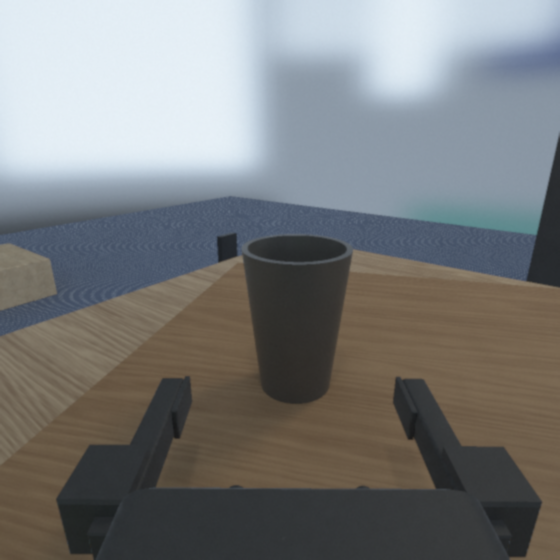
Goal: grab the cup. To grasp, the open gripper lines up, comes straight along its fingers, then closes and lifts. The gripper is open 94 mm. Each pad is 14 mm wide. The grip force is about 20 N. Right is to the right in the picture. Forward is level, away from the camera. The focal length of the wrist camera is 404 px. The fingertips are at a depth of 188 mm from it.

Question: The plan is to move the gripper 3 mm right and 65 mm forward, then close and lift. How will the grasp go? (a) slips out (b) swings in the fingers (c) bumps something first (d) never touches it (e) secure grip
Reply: e

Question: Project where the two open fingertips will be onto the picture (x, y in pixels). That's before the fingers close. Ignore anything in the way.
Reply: (218, 325) and (371, 326)

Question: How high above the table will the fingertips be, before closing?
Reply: 45 mm

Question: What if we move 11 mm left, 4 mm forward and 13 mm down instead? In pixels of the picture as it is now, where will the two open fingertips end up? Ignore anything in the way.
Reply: (172, 405) and (366, 406)

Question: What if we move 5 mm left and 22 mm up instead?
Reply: (177, 347) and (387, 348)

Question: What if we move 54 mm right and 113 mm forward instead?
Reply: (297, 295) and (426, 296)

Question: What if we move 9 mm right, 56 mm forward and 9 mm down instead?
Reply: (227, 344) and (383, 345)

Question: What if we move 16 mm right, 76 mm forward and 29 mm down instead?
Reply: (241, 357) and (383, 358)

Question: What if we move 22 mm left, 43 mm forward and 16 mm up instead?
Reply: (164, 317) and (335, 318)

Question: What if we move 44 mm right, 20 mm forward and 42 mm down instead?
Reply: (284, 431) and (456, 432)

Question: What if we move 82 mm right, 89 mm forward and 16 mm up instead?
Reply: (342, 286) and (485, 286)
